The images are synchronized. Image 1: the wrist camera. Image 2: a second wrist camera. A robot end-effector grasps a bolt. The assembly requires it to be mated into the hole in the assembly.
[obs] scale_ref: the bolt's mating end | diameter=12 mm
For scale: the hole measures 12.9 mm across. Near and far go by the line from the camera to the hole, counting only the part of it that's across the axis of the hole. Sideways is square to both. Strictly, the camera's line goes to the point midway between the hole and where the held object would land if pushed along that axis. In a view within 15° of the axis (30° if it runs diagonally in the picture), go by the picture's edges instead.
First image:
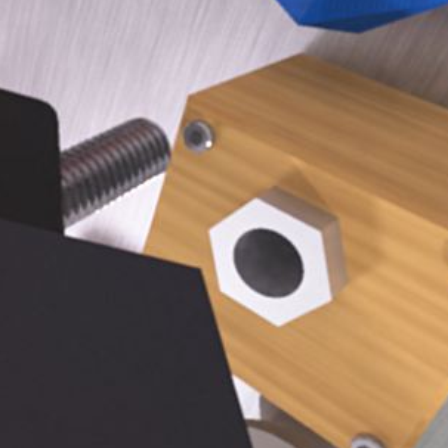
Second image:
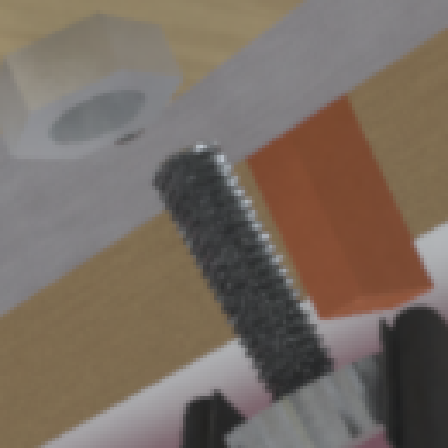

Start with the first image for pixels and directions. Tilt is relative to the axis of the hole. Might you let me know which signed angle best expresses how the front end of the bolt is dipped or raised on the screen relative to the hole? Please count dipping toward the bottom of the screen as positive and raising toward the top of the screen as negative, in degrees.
-2°
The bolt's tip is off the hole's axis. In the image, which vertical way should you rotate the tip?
Down
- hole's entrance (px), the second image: [98, 117]
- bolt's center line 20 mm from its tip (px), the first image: [73, 184]
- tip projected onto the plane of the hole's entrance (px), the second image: [182, 158]
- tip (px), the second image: [184, 161]
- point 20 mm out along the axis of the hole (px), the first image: [206, 311]
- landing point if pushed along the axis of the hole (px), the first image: [148, 146]
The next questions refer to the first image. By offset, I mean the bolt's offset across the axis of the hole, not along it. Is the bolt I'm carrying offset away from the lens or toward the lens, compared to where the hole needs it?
It's offset away from the lens.
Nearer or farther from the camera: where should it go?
nearer
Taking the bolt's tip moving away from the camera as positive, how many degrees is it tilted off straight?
-4°
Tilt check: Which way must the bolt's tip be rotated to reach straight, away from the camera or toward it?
The tip must be rotated 4° away from the camera.
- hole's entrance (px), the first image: [267, 263]
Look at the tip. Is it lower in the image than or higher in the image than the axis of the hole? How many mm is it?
higher, 28.3 mm
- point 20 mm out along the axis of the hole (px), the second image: [165, 264]
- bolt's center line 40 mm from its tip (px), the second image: [311, 397]
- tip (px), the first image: [146, 147]
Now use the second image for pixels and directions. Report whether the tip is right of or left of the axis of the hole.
right
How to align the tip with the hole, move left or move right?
left
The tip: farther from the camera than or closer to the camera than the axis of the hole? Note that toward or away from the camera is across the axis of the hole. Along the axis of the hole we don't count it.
farther
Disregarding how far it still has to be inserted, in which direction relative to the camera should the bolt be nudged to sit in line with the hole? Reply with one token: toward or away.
toward
